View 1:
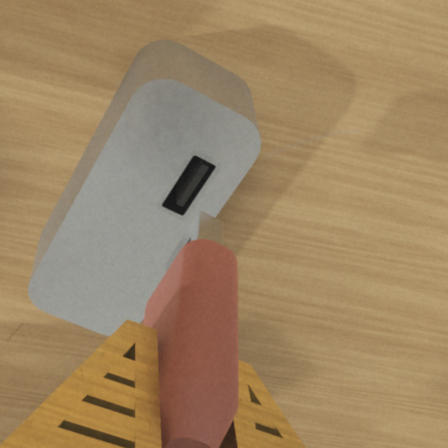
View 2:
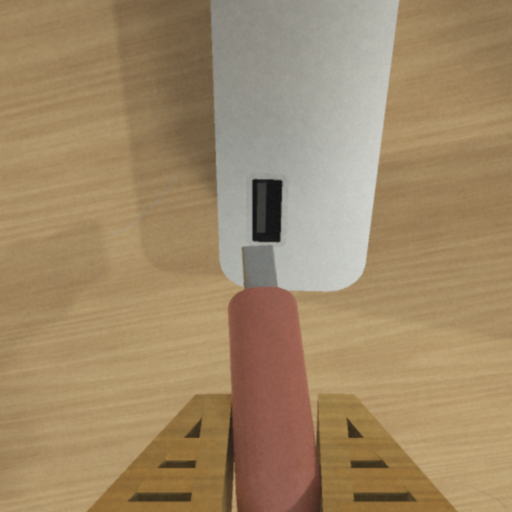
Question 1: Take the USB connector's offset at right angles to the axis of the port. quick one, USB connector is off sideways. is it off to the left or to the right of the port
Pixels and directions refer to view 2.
to the left
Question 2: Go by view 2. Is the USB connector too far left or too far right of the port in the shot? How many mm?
Left, 0.9 mm
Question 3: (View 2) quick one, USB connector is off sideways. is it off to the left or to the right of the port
to the left
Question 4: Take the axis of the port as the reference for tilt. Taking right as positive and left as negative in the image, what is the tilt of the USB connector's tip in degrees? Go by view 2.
-5°
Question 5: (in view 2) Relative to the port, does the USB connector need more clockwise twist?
Yes.
